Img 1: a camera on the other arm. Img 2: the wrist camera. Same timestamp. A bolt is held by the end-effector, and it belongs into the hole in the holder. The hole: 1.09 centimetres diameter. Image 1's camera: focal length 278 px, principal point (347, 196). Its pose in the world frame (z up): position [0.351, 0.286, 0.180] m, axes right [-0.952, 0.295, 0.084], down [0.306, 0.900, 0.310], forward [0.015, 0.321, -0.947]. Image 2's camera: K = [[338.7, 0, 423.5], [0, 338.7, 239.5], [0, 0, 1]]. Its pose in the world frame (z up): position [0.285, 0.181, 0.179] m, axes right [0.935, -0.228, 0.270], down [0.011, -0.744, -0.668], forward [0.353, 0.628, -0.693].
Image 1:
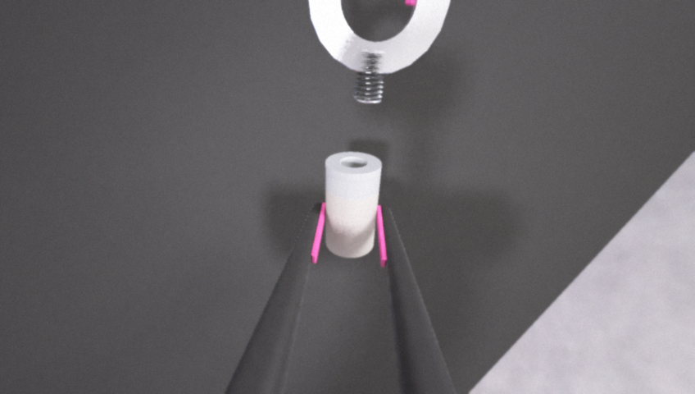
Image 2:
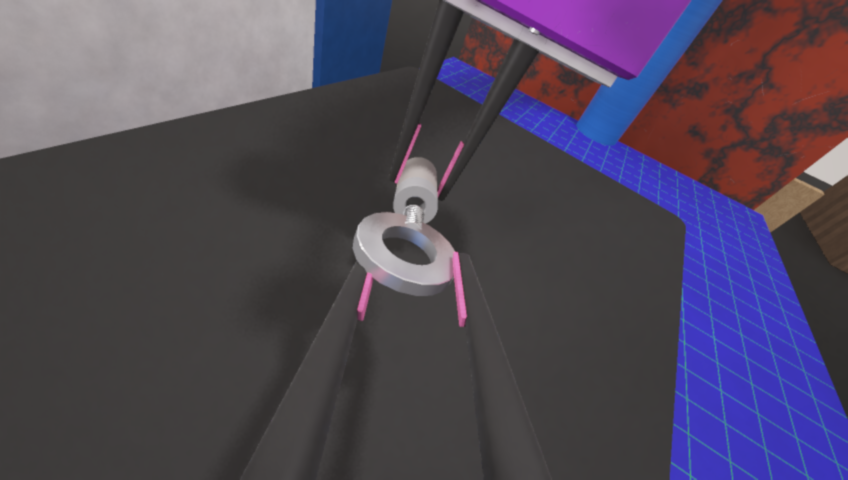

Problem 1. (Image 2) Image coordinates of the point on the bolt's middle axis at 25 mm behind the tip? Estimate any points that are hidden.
(408, 244)

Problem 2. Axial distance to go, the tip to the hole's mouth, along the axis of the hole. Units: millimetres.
28 mm

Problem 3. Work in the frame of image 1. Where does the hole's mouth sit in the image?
(353, 162)

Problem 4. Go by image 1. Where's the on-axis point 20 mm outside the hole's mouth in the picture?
(355, 115)

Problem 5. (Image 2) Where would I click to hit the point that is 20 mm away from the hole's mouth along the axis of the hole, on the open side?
(413, 225)

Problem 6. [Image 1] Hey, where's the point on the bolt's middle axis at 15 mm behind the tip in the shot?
(372, 52)

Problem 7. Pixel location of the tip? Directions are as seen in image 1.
(367, 100)

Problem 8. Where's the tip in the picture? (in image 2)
(413, 213)

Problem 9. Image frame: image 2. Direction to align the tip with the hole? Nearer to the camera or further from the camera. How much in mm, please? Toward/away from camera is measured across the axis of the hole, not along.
further, 11 mm

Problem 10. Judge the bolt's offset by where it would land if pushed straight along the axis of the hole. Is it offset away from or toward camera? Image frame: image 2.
Toward

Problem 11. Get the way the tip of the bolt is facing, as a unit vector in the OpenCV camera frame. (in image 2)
[0.06, -0.55, 0.84]

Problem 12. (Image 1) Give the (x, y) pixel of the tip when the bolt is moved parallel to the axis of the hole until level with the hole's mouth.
(362, 172)

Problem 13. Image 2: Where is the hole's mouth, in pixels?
(415, 206)

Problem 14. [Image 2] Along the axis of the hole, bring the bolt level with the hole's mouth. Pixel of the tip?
(416, 188)
